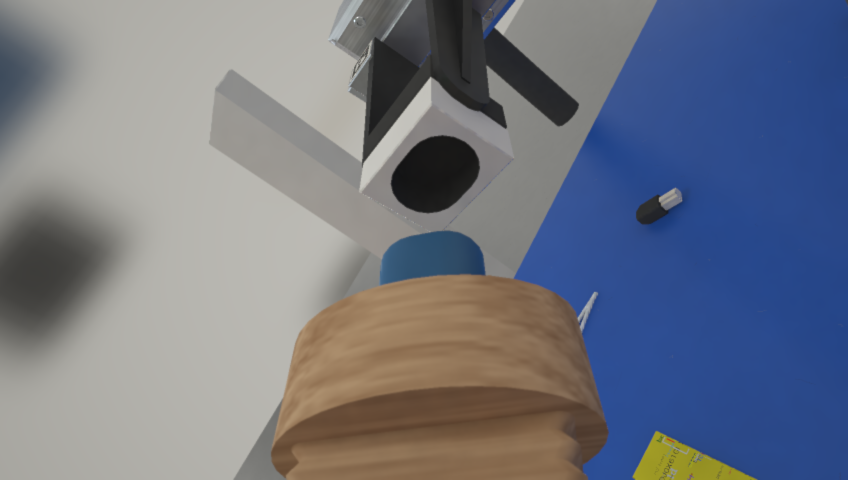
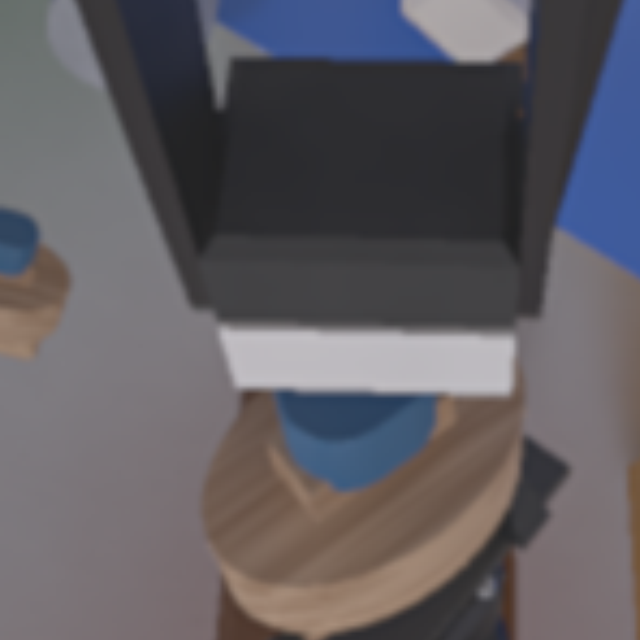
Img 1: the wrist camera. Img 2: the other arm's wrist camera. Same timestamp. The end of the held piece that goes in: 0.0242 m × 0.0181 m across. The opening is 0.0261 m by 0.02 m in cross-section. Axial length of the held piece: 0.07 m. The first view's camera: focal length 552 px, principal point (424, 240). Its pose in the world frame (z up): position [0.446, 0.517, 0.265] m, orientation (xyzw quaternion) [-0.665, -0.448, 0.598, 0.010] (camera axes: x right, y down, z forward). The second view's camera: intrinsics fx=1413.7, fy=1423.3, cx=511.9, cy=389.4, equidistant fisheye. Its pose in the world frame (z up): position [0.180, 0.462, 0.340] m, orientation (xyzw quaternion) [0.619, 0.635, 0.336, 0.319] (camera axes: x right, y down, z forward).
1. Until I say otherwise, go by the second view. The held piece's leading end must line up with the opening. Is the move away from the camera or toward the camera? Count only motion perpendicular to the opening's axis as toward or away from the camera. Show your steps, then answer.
The second view: tip at (354, 374), opening at (379, 294)
The first view: tip at (432, 260), opening at (434, 176)
Let g be the gap along the axis, d the offset away from the second view's camera, and s the offset to the right in the second view
s ≈ -4.5 mm
In the second view it looks 10.8 mm out along the axis: 0.51 g - 0.86 d - 0.02 s = 10.8
In the first view it looks 19.7 mm out along the axis: 0.57 g + 0.61 d - 0.55 s = 19.7
Solving: g = 26.6 mm, d = 3.3 mm
Final answer: toward
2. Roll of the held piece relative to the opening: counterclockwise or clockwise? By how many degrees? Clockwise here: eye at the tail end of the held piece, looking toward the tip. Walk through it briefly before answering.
Across its tip, its midline runs from (290, 420) to (417, 329)
Matched to the opening, that would run from (275, 372) to (434, 376)
So it's rolled about 41° clockwise
Final answer: 41 degrees clockwise
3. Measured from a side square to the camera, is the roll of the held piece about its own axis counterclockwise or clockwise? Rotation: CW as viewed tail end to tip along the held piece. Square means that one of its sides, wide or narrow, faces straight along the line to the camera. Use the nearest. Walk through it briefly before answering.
Across its tip, its midline runs from (290, 420) to (417, 329)
Square to the camera, that would run from (275, 385) to (433, 362)
So it's rolled about 30° clockwise
Final answer: clockwise
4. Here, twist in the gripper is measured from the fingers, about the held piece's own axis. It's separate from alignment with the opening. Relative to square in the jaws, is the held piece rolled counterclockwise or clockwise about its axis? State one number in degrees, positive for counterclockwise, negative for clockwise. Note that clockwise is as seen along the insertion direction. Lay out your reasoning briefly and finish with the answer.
Across its tip, its midline runs from (290, 420) to (417, 329)
Square in the fingers, that would run from (303, 432) to (404, 318)
So it's rolled about 13° counterclockwise
Final answer: 13
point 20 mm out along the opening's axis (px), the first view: (435, 224)
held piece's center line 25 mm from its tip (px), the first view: (433, 345)
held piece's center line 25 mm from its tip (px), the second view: (365, 447)
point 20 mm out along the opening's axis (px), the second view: (386, 368)
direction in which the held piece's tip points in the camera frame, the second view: [0.03, -0.45, -0.89]
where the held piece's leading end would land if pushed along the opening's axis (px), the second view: (340, 276)
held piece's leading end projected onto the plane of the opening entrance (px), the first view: (431, 193)
